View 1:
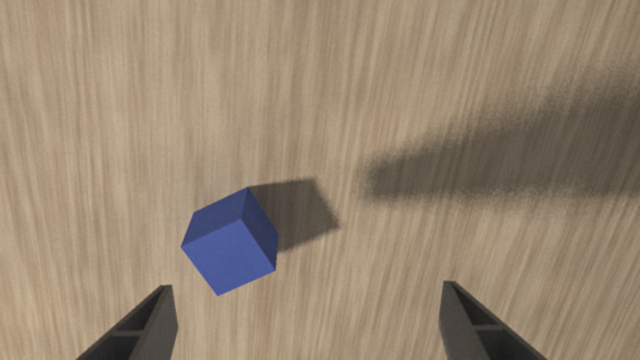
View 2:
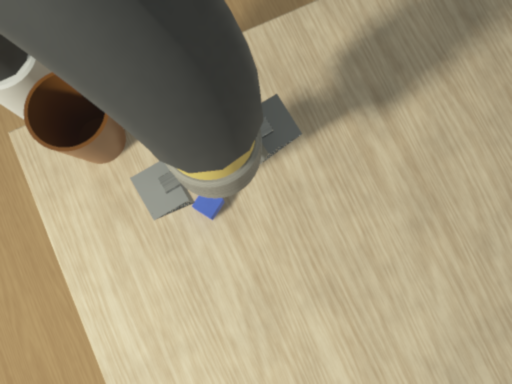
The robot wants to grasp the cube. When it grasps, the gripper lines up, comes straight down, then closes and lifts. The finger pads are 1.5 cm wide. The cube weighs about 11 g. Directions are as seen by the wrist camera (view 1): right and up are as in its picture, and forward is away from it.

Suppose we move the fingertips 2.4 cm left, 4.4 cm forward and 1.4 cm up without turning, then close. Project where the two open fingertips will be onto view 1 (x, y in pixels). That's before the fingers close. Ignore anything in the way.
(141, 236) and (345, 234)

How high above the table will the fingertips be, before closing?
1.0 cm

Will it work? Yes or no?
Yes
